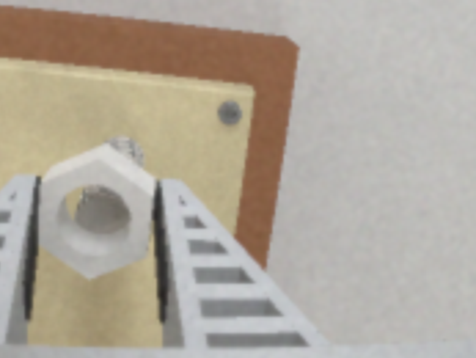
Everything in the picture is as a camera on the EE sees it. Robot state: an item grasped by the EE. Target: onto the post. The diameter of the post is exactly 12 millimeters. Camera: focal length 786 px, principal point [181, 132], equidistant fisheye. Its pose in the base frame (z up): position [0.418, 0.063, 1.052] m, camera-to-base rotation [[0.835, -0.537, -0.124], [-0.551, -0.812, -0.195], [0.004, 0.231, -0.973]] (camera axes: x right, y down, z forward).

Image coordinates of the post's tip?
[103, 224]

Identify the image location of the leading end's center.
[101, 201]

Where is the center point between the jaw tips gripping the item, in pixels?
[97, 196]

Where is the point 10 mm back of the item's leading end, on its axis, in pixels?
[94, 220]

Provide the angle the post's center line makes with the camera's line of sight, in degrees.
21°

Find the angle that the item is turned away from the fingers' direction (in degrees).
20°

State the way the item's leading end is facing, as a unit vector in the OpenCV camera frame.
[0.02, -0.24, 0.97]

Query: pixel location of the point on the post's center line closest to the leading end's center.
[102, 231]

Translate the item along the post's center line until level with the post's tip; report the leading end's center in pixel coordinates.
[102, 195]

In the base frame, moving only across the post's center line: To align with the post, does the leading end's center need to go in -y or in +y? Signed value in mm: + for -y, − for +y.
4.8

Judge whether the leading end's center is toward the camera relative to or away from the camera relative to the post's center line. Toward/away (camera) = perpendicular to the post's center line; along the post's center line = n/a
Toward

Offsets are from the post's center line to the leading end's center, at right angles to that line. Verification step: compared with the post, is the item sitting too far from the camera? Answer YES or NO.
NO

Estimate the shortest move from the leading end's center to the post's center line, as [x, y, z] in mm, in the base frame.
[-3.2, -4.8, 0.0]

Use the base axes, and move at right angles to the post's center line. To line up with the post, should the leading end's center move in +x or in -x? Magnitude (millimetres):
-x, 3.2 mm

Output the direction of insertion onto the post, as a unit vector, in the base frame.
[0.00, 0.00, -1.00]

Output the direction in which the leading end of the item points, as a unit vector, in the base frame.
[0.02, -0.01, -1.00]
